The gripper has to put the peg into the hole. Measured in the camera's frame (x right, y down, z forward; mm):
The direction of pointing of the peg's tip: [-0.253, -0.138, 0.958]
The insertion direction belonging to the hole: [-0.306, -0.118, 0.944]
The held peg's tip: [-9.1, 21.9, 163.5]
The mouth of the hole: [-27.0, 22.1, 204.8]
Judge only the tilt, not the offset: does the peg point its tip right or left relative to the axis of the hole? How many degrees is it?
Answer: 3° right

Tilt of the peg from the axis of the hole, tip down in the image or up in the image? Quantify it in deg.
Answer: 1° up

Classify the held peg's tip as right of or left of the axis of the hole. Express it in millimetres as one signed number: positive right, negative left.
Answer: 5

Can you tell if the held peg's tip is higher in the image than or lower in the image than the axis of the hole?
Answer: Higher
